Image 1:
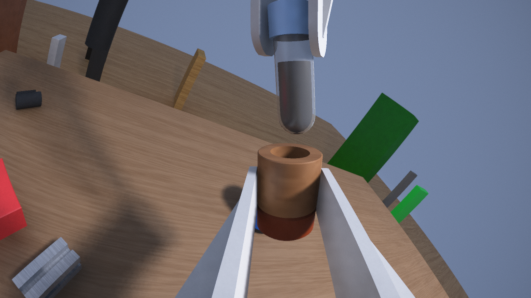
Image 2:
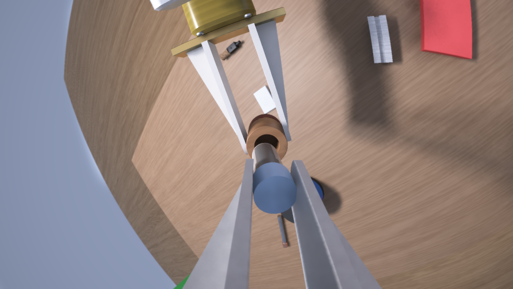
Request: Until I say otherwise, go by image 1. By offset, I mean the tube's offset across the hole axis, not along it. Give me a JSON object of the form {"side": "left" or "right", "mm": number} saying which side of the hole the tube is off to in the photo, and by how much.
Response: {"side": "right", "mm": 2.5}
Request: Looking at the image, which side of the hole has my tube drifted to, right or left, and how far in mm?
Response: Right, 2.5 mm
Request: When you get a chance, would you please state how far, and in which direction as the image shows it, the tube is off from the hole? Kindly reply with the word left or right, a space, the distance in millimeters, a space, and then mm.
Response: right 2.5 mm
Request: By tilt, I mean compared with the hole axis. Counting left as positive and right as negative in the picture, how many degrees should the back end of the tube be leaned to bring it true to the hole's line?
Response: -5°
